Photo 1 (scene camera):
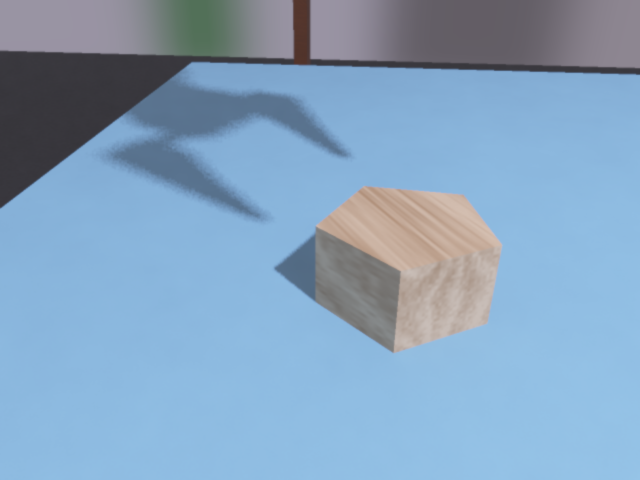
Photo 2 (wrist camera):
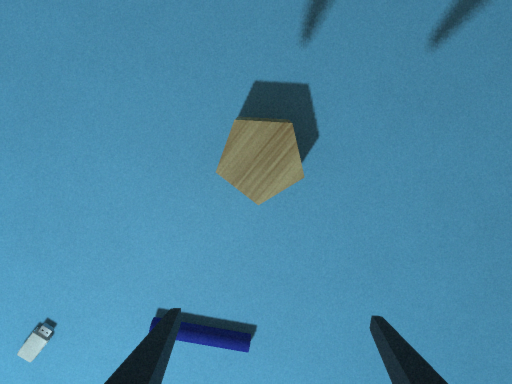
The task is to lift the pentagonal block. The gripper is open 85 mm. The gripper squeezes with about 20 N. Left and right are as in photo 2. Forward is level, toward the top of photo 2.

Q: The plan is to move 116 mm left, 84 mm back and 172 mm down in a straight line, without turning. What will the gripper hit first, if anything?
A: The table
